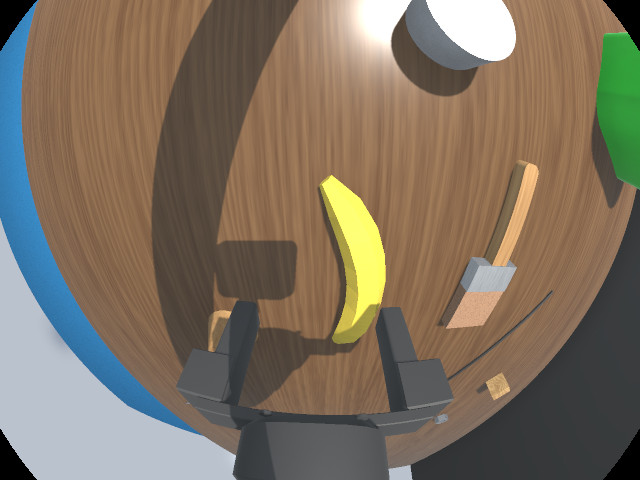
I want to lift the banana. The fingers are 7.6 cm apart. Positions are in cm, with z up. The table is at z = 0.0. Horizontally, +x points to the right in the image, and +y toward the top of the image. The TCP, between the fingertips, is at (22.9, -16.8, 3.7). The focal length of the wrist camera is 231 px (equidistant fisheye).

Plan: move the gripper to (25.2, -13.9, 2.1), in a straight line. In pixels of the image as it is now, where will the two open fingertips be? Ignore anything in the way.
(294, 263) and (414, 266)

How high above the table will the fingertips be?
2.1 cm

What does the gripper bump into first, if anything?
Nothing

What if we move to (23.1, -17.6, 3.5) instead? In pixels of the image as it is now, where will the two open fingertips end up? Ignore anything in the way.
(264, 319) and (379, 323)

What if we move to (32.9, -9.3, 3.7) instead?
(444, 201) and (535, 214)
